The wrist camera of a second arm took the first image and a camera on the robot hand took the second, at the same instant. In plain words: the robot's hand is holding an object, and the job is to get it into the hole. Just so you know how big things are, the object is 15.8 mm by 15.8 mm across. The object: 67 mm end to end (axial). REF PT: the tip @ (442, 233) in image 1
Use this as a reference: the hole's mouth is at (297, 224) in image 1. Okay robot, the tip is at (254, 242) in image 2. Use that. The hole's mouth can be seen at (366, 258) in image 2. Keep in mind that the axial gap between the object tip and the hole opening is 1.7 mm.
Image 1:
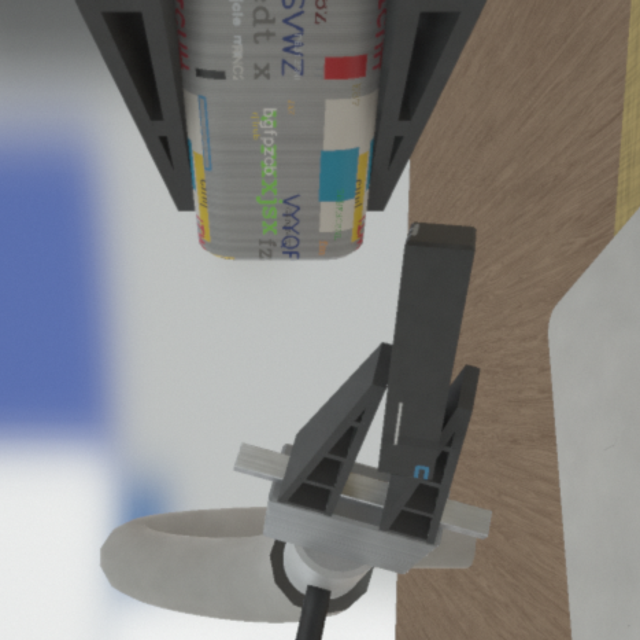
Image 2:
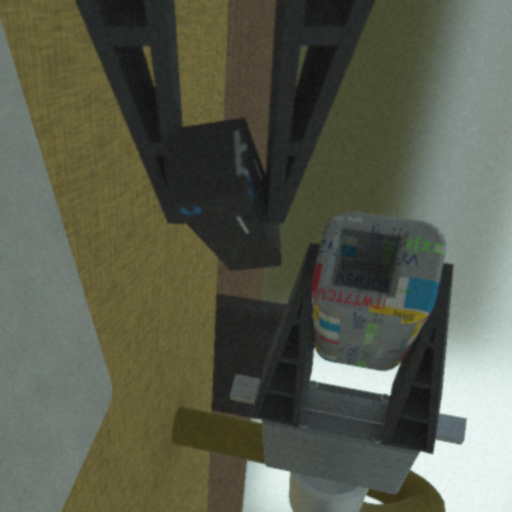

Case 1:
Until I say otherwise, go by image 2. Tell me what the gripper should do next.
Tilt the object's tail end 2° right and 10° away from the camera, pivoting on its tip. Roll it 14° clockwise, as seen from its tail end. Move the object 33.2 mm right and 7.4 mm towards the camera. Then slide it straight in.

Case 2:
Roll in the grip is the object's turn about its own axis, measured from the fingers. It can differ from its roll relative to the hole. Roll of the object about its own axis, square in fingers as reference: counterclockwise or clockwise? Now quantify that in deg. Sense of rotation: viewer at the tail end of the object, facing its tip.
counterclockwise, 3°
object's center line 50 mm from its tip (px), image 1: (414, 414)
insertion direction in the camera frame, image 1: [0.00, -0.65, -0.76]
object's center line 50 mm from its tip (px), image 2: (223, 190)
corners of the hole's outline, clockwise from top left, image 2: (342, 225), (402, 234), (390, 291), (330, 282)
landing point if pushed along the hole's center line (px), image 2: (255, 245)
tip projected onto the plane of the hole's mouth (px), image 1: (443, 226)

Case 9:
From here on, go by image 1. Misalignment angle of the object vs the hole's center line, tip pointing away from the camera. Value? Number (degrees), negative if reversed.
10

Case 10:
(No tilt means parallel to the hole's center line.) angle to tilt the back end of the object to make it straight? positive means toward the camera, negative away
-10°
